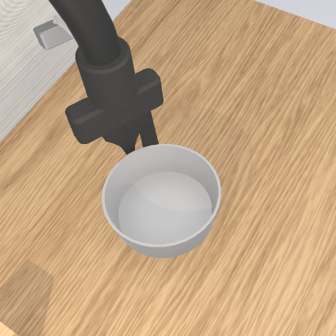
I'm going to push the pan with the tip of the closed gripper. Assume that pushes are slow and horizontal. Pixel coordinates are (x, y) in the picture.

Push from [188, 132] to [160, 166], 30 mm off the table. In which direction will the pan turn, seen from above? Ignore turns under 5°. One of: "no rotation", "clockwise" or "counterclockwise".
counterclockwise
